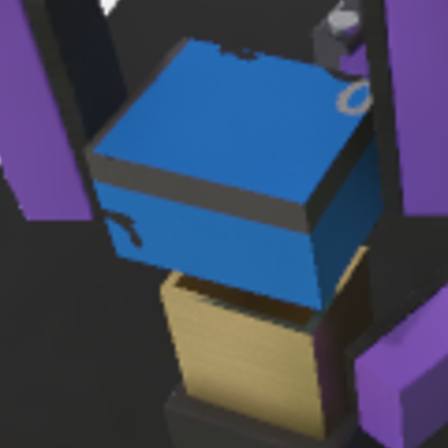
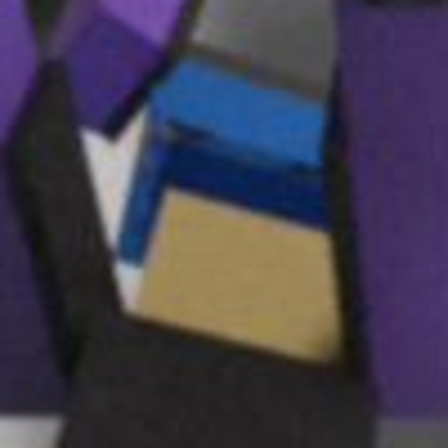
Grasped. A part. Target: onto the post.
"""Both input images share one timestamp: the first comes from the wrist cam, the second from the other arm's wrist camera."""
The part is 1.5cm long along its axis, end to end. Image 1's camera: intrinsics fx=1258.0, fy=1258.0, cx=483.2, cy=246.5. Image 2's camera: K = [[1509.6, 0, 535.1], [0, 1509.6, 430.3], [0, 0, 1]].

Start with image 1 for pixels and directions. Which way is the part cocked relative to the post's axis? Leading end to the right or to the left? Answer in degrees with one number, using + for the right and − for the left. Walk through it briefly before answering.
Leading end at (261,222)
10 mm back along its center line: (246,153)
If it were straight, that would be at (249,154)
The difference has a component of 2.5 px to the left
At about 9.73 px/mm, that's 2.5 / 9.73 = 0.3 mm
Its tail end leans asin(0.3 / 10) = 2° that way, so its leading end points to the right
Final answer: +2
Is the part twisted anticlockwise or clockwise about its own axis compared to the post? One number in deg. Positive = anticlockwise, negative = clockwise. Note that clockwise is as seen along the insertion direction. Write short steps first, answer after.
Across its leading end, its midline runs from (165,198) to (361,247)
Matched to the post, that would run from (166,197) to (360,249)
So it's rolled about 1° anticlockwise
Final answer: +1
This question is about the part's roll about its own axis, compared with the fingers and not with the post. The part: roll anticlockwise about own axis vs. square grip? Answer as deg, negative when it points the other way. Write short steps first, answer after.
Across its leading end, its midline runs from (165,198) to (361,247)
Square in the fingers, that would run from (151,223) to (370,220)
So it's rolled about 20° clockwise
Final answer: -20
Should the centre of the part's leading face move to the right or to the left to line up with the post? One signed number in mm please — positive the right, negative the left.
-0.4
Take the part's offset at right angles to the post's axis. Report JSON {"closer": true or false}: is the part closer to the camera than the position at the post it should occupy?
{"closer": true}
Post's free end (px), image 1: (265,267)
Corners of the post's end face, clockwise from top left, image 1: (223,205), (367,247), (311,336), (159,288)
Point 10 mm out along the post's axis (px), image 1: (254,206)
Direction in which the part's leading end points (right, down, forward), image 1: [0.02, 0.70, 0.71]
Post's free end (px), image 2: (252,276)
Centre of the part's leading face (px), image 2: (243,226)
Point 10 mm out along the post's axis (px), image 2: (265,216)
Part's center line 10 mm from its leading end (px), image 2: (259,172)
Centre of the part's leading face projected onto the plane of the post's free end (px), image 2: (229,285)
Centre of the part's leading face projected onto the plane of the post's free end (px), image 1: (271,283)
